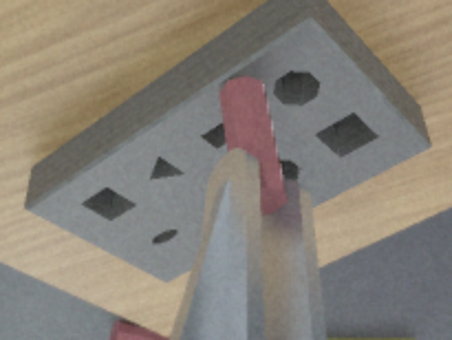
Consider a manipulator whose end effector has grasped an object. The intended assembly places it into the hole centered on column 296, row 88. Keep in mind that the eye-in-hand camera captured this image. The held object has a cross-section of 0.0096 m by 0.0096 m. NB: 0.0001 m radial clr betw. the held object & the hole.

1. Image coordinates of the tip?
(242, 92)
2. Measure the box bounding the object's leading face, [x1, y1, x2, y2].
[219, 76, 265, 108]
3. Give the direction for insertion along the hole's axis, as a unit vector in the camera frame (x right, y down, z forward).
[-0.07, -0.79, 0.61]
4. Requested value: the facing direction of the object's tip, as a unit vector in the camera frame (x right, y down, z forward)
[-0.15, -0.83, 0.54]
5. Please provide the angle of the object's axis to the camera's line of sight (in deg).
48
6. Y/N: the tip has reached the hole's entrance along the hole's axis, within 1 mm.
Yes
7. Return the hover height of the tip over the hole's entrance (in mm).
0.7
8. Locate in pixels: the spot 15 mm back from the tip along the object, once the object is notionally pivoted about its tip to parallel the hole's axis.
(245, 143)
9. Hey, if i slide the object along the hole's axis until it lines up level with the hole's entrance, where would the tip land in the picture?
(242, 90)
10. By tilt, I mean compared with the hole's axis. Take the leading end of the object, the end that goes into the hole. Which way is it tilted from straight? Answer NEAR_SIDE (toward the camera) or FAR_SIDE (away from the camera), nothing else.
NEAR_SIDE
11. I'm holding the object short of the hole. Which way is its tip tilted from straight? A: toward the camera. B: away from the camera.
A
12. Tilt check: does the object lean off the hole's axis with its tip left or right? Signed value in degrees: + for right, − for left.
-5
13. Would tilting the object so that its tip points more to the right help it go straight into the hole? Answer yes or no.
yes
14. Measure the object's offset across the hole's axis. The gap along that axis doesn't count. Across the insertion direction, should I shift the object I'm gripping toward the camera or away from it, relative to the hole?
I should shift it away from the camera.
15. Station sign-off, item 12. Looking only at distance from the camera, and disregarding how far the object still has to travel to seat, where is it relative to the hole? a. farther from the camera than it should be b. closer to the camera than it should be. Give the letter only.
b
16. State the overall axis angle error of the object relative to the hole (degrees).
7
